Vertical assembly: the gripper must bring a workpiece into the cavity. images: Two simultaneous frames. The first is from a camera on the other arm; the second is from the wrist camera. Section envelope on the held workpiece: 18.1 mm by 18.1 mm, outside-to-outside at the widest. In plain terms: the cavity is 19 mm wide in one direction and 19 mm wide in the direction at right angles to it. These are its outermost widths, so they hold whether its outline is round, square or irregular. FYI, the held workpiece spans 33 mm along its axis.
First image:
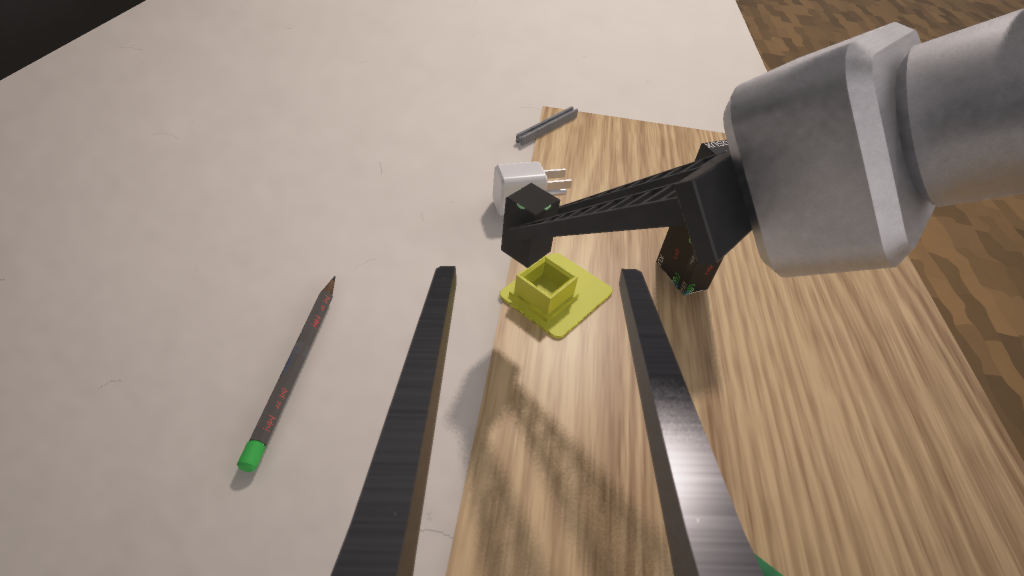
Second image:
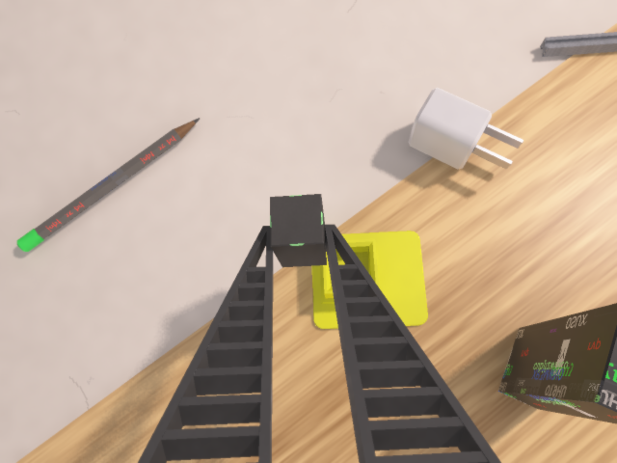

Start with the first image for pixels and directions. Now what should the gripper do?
Move the workpiece 13.6 mm to the right and 13.9 mm further from the camera. Then guide it straight in.
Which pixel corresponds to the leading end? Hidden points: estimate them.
x=525, y=251
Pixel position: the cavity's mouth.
x=547, y=275
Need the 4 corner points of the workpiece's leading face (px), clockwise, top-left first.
x=501, y=250, x=524, y=235, x=549, y=252, x=527, y=268
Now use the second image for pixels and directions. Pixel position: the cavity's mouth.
x=350, y=265
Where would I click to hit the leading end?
x=303, y=245
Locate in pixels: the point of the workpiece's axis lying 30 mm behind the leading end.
x=297, y=222
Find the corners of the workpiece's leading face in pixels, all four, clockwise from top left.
x=282, y=226, x=323, y=223, x=325, y=264, x=283, y=266
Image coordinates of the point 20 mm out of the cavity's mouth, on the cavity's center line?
x=350, y=255
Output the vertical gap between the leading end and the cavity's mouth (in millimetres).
28.1 mm
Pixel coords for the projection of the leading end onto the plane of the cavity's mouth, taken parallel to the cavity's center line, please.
x=308, y=260
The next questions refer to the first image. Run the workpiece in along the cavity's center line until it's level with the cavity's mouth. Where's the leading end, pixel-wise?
x=520, y=289
